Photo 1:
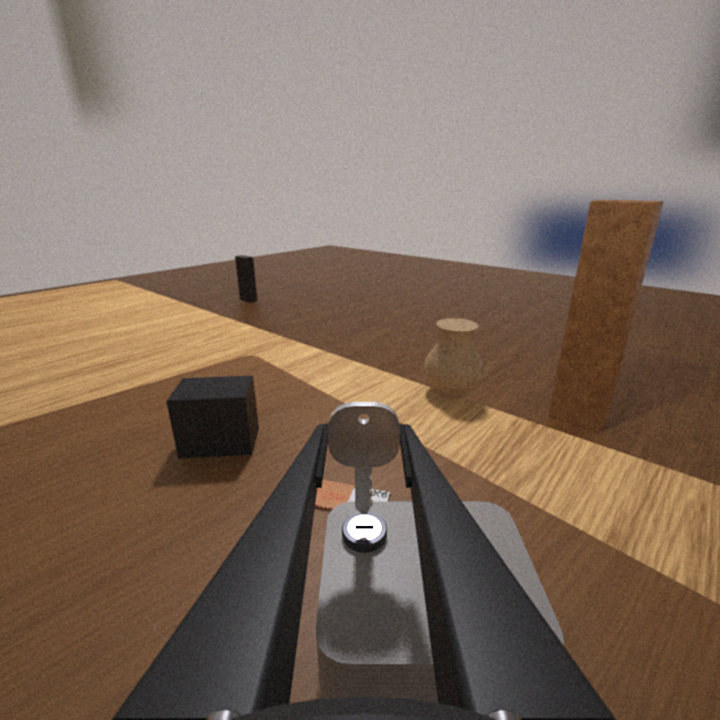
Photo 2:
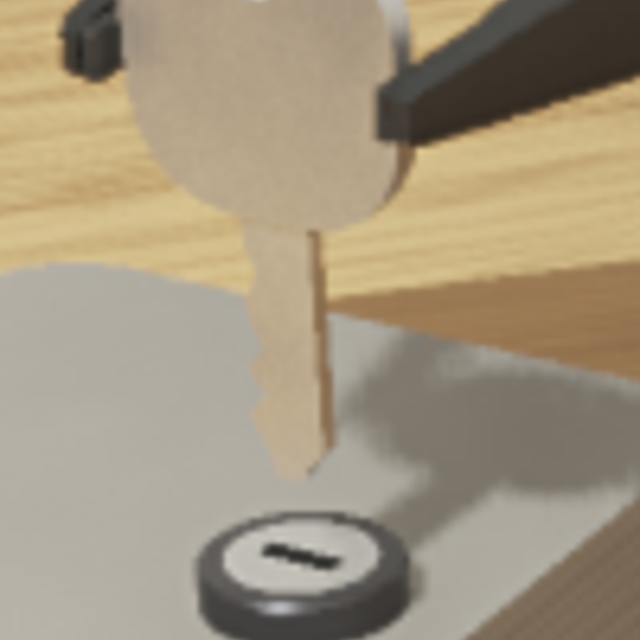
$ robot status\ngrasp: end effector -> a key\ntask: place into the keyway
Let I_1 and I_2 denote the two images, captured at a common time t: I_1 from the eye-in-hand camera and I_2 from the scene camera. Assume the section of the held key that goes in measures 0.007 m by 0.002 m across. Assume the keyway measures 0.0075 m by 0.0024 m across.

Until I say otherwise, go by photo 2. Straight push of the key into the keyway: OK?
Yes. It's lined up and straight, so push it straight in.
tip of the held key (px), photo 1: (364,512)
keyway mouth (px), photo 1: (364,527)
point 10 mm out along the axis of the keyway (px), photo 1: (364,507)
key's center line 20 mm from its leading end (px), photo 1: (364,470)
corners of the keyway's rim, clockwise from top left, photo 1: (355,524), (373,524), (373,529), (355,529)
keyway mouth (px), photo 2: (301,557)
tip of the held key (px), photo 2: (295,474)
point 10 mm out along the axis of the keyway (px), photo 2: (293,447)
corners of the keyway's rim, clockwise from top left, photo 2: (255,553), (271,542), (347,560), (331,572)
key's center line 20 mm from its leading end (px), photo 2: (280,247)
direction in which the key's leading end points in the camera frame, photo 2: [0.01, 0.80, 0.60]
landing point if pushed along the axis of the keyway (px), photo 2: (301,557)
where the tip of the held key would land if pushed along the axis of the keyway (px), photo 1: (364,527)
